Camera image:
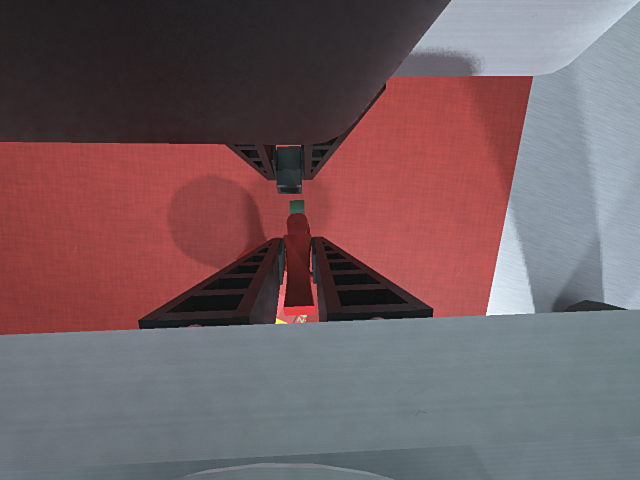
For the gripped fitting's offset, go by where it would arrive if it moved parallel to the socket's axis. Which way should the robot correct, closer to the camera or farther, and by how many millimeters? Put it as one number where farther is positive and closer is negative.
-2.9 mm
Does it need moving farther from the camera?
No.
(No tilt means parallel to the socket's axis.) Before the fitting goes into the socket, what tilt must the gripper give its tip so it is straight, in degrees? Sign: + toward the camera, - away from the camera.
+12.9°
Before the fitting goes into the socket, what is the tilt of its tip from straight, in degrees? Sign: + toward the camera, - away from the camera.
-12.9°
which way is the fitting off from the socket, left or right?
right
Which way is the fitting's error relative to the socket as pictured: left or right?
Right
